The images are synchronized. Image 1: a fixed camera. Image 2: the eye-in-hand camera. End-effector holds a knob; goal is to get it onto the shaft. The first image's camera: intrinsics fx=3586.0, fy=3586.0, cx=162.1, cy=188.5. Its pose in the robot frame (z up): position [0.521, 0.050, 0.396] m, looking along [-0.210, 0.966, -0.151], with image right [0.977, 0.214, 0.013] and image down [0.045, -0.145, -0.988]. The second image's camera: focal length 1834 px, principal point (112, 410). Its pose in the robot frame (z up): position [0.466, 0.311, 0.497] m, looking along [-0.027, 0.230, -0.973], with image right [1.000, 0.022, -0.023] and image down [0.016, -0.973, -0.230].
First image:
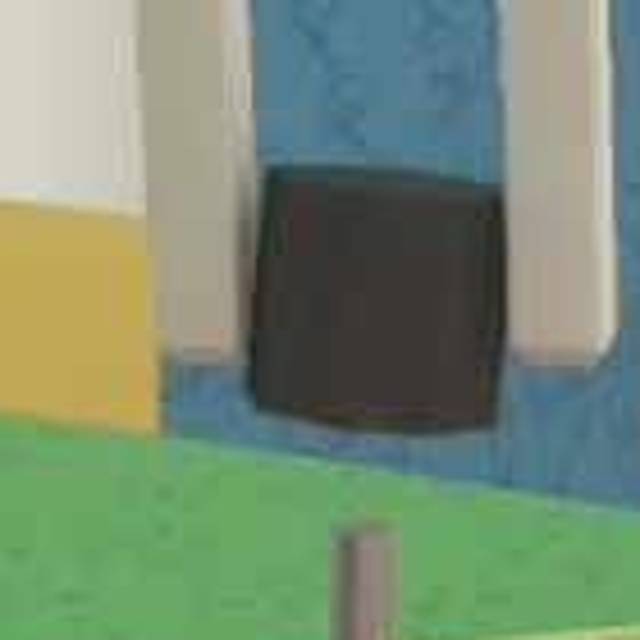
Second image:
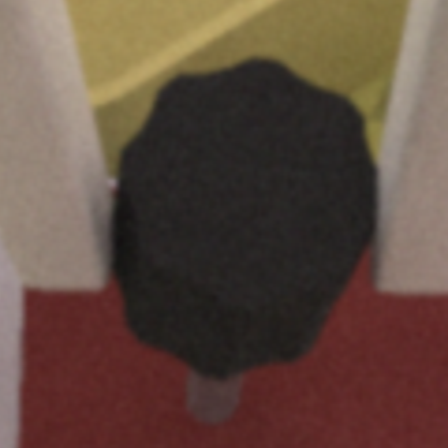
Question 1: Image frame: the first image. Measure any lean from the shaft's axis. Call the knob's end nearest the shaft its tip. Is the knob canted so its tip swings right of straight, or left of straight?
Left

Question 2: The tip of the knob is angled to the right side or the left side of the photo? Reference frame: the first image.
It is angled to the left side.

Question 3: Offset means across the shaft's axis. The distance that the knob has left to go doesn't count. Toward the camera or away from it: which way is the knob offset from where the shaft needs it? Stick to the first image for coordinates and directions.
Away

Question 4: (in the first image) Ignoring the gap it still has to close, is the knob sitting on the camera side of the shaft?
No

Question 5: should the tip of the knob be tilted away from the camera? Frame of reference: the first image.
yes
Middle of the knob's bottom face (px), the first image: (368, 411)
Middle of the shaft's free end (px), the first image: (361, 527)
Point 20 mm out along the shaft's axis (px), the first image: (366, 310)
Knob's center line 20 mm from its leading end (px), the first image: (391, 193)
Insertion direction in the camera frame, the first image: [-0.01, 0.99, 0.15]
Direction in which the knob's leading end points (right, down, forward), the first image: [-0.10, 0.99, 0.11]
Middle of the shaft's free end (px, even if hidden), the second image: (221, 321)
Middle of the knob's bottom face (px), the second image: (226, 266)
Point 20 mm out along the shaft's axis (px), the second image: (229, 260)
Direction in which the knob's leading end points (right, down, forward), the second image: [-0.05, 0.28, 0.96]
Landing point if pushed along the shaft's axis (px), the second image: (222, 297)
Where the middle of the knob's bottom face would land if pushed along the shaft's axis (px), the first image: (366, 520)

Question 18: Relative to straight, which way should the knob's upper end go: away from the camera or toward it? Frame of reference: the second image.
Its upper end should go toward the camera.

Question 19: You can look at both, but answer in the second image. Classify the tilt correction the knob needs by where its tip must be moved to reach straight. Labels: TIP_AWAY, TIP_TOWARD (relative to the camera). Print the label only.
TIP_AWAY
